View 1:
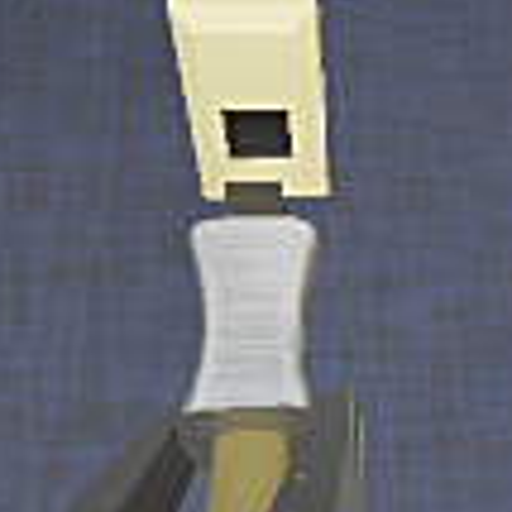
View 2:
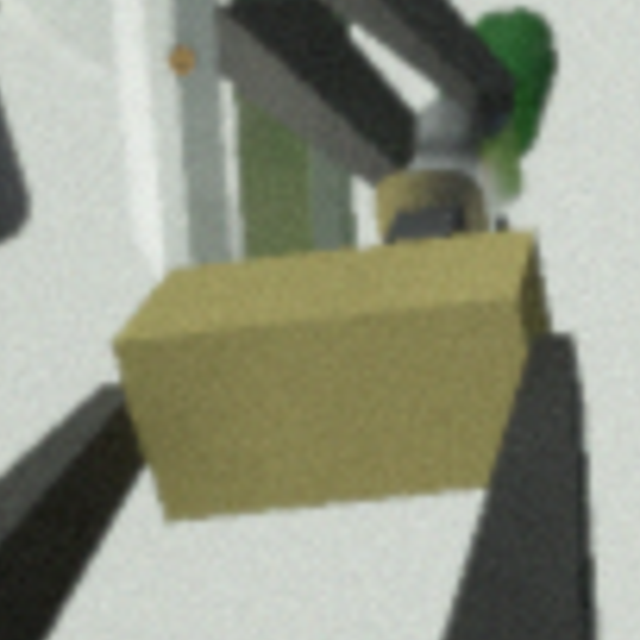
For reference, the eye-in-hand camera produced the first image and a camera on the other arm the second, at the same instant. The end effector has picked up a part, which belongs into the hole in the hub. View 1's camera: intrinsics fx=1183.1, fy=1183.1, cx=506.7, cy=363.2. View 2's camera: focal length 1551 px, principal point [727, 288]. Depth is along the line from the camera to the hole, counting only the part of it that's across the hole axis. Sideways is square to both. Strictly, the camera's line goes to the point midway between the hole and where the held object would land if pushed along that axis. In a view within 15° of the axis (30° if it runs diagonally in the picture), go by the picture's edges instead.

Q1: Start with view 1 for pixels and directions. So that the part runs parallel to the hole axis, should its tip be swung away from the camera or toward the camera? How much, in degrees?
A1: 0°
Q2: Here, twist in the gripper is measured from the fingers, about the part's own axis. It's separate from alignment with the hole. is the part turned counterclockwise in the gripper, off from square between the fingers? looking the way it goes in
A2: no
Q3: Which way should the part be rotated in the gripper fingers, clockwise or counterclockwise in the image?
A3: Counterclockwise
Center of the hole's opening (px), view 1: [257, 135]
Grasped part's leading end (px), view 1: [256, 200]
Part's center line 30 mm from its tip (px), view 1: [251, 420]
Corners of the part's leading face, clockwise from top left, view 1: [225, 181], [281, 180], [286, 218], [231, 220]
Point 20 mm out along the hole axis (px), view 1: [255, 261]
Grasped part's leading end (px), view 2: [422, 270]
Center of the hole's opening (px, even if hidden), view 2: [403, 321]
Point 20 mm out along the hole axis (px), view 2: [441, 233]
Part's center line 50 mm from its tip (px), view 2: [490, 106]
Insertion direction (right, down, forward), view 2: [0.01, 0.40, -0.92]
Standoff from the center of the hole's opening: 11.1 mm
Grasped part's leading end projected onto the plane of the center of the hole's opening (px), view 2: [399, 322]
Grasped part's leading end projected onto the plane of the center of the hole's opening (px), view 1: [257, 132]
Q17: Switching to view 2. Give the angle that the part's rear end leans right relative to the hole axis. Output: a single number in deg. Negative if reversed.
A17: 0
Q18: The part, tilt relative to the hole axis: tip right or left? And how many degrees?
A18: 0°
